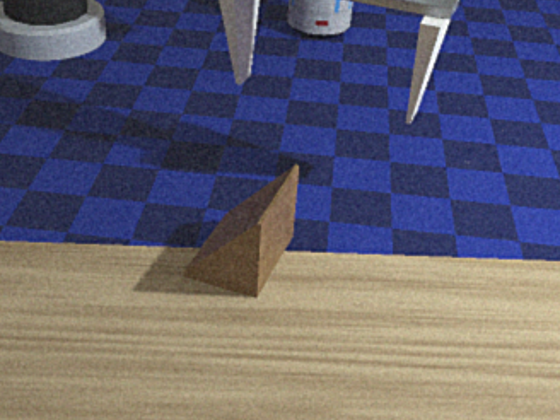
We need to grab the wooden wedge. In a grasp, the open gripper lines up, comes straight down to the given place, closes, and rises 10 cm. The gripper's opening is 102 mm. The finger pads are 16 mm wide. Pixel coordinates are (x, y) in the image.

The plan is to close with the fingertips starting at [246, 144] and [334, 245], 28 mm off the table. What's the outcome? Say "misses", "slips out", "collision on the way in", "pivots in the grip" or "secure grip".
slips out
